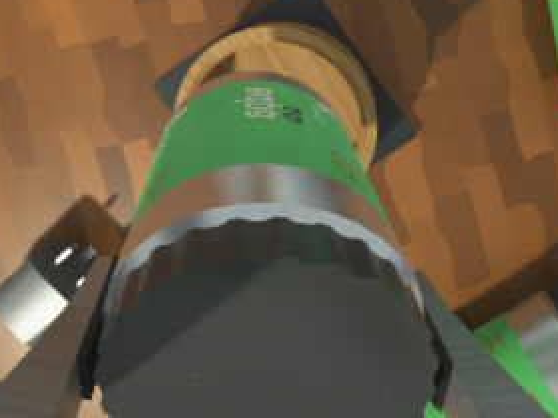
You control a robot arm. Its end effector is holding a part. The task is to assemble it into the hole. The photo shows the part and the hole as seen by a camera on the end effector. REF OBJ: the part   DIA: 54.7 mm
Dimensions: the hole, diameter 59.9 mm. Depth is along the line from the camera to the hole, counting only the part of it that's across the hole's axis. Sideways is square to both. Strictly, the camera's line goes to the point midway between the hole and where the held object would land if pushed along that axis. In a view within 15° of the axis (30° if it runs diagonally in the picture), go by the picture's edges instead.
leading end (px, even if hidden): [254, 157]
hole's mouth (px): [273, 128]
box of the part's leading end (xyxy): [169, 75, 340, 231]
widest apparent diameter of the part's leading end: 171 px
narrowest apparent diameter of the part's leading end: 155 px
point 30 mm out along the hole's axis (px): [260, 150]
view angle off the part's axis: 22 degrees

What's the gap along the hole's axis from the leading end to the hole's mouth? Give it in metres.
Can't tell exactly at this size: probably 0.0130 to 0.0350 m. A closer look would settle it.
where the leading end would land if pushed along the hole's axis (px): [269, 132]

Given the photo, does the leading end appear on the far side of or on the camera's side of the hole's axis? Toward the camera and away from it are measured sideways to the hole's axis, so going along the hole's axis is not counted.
far side

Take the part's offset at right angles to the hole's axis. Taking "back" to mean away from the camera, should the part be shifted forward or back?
forward

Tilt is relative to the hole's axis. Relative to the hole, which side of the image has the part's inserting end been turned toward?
Left

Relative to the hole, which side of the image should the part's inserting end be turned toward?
Right
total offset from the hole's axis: 0.0019 m
